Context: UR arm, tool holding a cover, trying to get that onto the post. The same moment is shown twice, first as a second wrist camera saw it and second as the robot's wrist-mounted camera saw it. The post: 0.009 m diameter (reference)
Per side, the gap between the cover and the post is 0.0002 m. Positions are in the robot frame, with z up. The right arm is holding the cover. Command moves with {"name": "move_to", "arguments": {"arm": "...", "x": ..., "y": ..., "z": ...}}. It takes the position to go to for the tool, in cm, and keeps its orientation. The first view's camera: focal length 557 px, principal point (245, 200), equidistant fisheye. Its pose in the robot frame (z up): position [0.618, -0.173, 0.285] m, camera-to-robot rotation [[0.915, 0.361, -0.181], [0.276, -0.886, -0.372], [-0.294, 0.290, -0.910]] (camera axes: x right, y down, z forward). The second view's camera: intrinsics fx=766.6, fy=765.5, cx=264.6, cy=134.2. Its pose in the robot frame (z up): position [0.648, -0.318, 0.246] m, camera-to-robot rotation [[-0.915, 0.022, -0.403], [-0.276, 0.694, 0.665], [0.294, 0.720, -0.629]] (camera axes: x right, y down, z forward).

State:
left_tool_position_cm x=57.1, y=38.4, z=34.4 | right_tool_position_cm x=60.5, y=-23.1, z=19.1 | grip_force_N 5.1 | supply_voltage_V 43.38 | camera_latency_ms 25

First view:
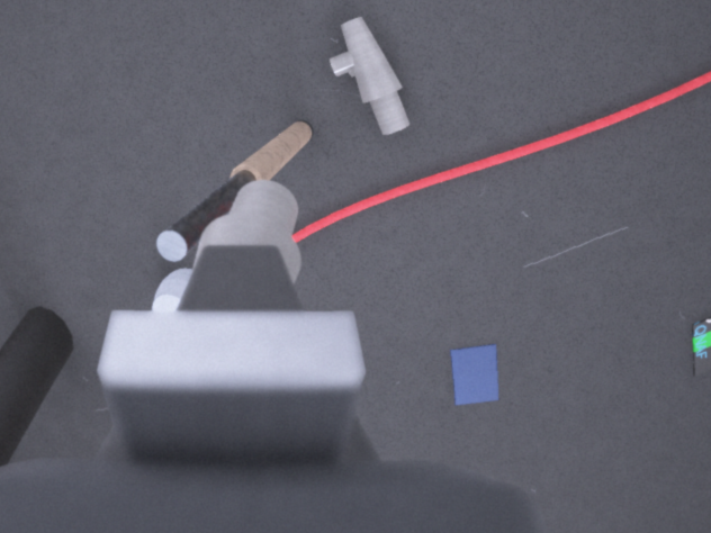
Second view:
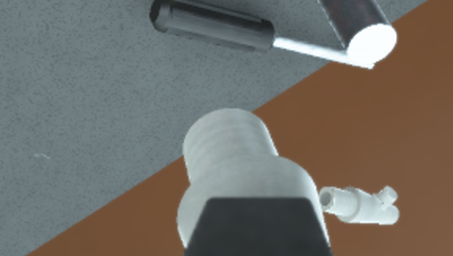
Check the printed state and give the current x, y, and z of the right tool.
x=60.5, y=-23.1, z=19.1

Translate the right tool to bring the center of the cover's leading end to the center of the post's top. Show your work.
Now at x=60.5, y=-23.1, z=19.1
Move by x=-2.2, y=-2.2, z=-0.2
x: 60.5 - 2.2 = 58.3
y: -23.1 - 2.2 = -25.3
z: 19.1 - 0.2 = 18.9
Final answer: {"name": "move_to", "arguments": {"arm": "right", "x": 58.3, "y": -25.3, "z": 18.9}}

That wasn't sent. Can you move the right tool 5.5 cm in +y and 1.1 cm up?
{"name": "move_to", "arguments": {"arm": "right", "x": 60.5, "y": -17.6, "z": 20.2}}
